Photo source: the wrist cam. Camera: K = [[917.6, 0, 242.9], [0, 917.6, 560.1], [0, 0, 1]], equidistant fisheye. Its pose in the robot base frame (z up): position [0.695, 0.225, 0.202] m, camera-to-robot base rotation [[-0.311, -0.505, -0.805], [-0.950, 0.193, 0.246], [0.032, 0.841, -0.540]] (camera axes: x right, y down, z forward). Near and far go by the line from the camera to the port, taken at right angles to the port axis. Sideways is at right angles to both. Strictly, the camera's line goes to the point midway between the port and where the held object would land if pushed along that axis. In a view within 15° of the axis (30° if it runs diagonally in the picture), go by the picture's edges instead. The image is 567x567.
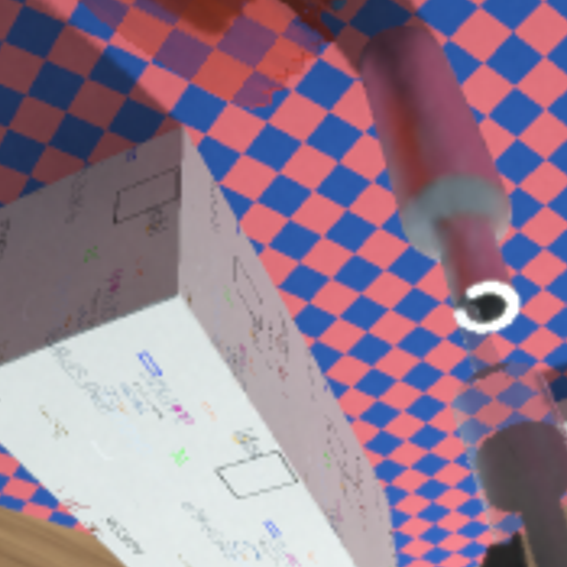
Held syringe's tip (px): (466, 312)
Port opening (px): (486, 308)
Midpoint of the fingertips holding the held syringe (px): (560, 565)
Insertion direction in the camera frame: [-0.03, -0.84, 0.54]
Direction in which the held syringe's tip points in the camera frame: [-0.10, -0.83, 0.55]
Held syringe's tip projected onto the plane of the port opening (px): (464, 307)
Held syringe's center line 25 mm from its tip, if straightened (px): (495, 420)
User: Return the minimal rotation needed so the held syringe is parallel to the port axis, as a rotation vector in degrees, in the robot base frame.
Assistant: [-4, 0, 0]
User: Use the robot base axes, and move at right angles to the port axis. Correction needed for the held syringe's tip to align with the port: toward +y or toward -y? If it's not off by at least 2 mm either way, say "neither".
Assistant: -y
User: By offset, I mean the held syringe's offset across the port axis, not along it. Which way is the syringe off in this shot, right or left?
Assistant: It's off to the left.
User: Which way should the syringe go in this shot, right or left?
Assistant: It should go right.
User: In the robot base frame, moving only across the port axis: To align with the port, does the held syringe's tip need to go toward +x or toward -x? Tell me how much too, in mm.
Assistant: 1.2 mm -x
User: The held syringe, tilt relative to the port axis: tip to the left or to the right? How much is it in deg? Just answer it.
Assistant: 4 degrees left
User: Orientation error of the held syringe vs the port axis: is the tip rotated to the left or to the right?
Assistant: Left
